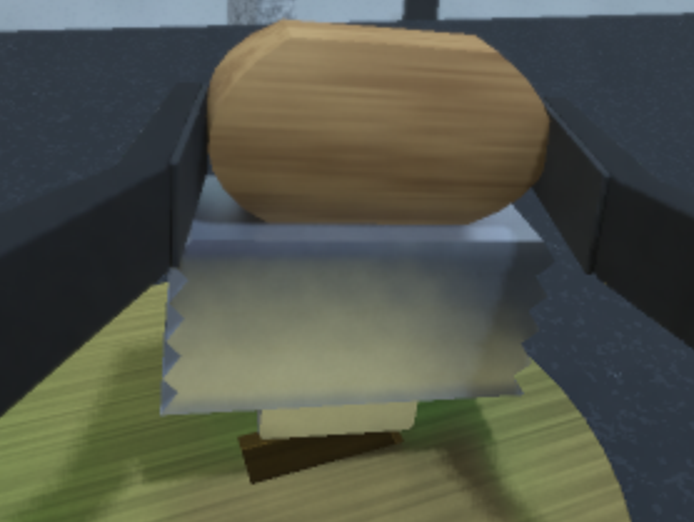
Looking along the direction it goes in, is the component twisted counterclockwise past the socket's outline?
No.
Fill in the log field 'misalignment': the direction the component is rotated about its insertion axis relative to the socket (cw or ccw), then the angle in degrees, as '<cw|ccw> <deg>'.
cw 9
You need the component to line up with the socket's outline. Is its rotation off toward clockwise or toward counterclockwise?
It's off toward clockwise.
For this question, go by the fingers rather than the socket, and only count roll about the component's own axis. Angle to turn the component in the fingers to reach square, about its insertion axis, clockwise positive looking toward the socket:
+9°
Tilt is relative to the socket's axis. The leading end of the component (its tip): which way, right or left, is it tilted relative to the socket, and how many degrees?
Left, 4°
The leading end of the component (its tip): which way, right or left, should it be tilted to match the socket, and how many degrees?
Right, 4°
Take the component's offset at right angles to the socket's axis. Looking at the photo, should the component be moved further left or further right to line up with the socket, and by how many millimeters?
Further left, 1.6 mm
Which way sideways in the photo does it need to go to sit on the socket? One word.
left
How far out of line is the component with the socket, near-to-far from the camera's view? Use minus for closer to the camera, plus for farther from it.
+1.8 mm
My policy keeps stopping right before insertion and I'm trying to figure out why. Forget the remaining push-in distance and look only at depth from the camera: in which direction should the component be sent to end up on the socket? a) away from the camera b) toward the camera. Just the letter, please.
b
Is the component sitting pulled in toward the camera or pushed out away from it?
Pushed out away from the camera, 1.8 mm.
